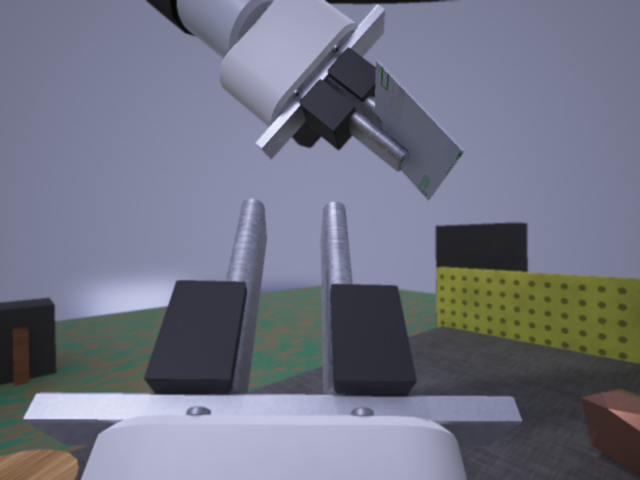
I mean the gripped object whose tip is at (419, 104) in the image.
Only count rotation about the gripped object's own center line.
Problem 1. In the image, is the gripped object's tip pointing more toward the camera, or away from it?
Toward

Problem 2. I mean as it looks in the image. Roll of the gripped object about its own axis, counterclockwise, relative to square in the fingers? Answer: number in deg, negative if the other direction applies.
-9
